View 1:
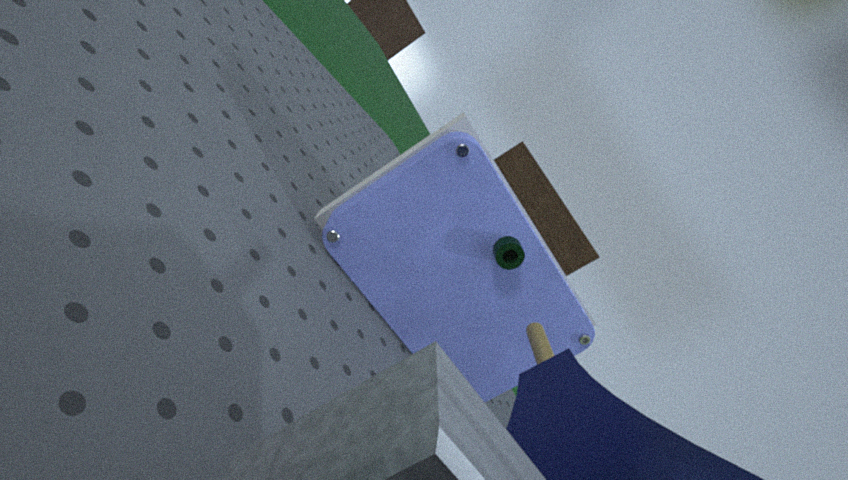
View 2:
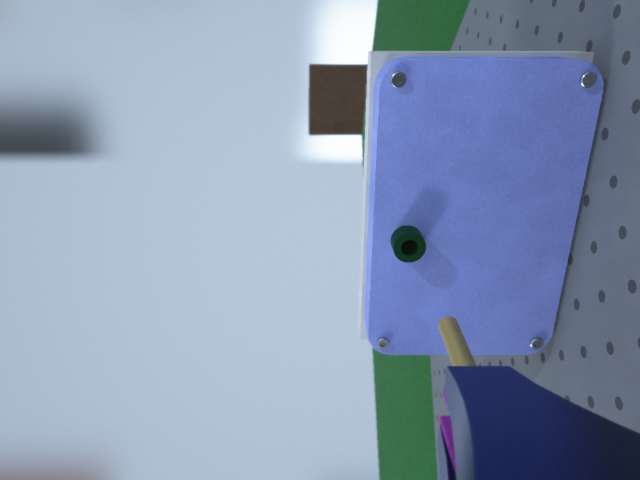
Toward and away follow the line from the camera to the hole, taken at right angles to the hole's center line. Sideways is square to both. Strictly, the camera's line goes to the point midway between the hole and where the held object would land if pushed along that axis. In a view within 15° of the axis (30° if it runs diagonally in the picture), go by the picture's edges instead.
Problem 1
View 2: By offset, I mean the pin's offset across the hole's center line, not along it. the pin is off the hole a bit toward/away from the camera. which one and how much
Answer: away, 1 mm
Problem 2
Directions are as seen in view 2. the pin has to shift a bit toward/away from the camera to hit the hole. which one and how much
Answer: toward, 1 mm
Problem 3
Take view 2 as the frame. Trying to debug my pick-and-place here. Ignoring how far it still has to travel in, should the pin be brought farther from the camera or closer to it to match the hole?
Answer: Closer
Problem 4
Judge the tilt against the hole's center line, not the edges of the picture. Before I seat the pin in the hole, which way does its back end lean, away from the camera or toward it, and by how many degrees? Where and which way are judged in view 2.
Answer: Away from the camera, by 3 degrees.
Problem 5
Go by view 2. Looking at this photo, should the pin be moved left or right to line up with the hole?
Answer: It should be moved left.
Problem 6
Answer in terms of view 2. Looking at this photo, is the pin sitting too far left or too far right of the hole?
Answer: It's sitting too far right.
